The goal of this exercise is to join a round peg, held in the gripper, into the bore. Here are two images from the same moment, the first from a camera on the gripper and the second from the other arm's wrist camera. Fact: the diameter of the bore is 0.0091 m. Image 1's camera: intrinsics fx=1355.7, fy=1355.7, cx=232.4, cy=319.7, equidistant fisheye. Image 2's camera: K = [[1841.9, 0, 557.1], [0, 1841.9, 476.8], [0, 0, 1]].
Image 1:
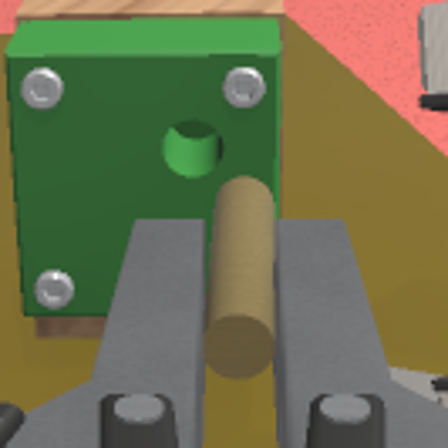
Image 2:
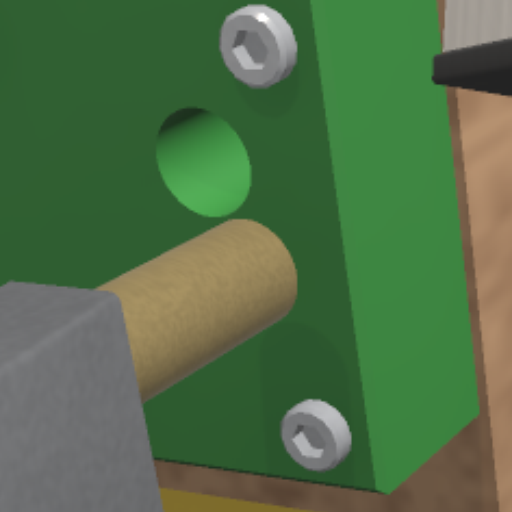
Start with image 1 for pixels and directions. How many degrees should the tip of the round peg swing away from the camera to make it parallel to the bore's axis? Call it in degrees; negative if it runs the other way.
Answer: -1
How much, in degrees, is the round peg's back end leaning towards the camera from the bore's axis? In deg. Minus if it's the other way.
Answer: 1
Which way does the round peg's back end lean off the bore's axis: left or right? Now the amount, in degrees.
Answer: left, 1°
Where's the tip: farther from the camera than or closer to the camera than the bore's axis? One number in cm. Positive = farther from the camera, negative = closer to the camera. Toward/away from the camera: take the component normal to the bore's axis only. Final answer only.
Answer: 0.62
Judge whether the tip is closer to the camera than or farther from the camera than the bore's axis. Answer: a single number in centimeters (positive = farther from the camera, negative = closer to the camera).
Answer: 0.62
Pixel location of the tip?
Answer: [244, 204]
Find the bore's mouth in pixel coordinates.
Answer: [193, 148]
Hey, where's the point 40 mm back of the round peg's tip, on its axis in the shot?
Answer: [238, 326]
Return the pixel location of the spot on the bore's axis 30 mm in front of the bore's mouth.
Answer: [186, 229]
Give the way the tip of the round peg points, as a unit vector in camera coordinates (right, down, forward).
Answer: [0.02, -0.44, 0.90]
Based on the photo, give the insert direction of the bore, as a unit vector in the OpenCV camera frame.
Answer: [0.00, -0.46, 0.89]
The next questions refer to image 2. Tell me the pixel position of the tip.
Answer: [251, 272]
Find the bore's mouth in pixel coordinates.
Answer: [203, 162]
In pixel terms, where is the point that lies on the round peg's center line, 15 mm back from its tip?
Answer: [129, 339]
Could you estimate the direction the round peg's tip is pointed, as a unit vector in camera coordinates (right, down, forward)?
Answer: [0.44, -0.41, 0.80]
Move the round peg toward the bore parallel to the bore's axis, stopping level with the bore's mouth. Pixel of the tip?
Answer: [294, 245]
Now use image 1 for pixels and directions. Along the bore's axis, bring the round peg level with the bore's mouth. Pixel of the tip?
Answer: [244, 188]
